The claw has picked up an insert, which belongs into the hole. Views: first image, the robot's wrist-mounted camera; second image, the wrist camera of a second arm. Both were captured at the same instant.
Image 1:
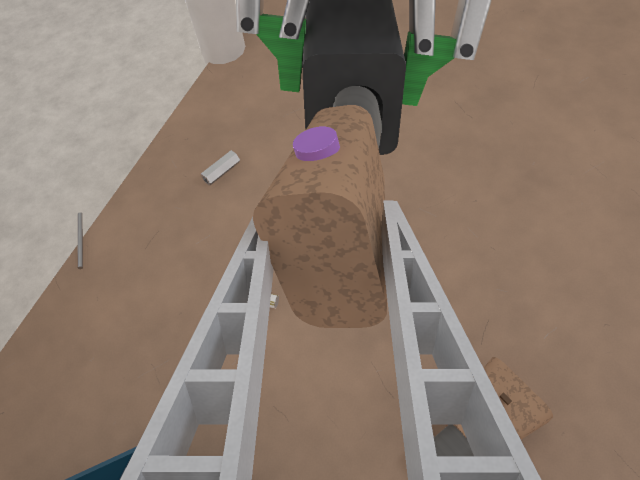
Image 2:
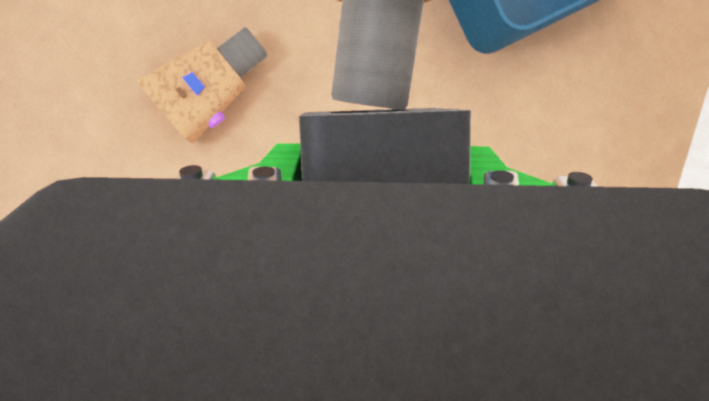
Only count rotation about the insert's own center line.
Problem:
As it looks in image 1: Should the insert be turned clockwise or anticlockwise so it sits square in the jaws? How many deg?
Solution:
clockwise, 13 degrees
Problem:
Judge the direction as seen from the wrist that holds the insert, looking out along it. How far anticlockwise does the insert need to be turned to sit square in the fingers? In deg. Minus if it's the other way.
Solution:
-13
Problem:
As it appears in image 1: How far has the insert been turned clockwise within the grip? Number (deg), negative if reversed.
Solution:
-13
